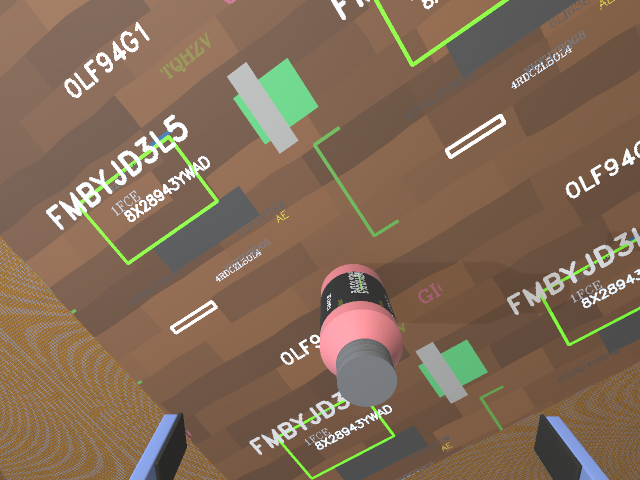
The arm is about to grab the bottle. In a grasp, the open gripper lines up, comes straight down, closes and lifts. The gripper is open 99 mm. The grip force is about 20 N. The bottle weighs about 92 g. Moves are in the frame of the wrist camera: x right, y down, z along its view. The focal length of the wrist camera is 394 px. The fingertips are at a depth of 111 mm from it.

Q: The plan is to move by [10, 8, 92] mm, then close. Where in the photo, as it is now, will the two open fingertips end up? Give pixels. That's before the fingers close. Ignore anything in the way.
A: [265, 358] and [457, 359]

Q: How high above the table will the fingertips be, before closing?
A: 78 mm

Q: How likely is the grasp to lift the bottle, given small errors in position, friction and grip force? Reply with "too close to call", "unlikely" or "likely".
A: likely

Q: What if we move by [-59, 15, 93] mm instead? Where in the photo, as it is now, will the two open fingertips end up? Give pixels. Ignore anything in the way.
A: [132, 372] and [323, 372]

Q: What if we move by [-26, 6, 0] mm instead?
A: [92, 450] and [441, 452]

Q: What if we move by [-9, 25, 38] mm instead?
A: [195, 445] and [456, 447]

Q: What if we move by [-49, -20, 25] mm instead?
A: [67, 339] and [353, 340]
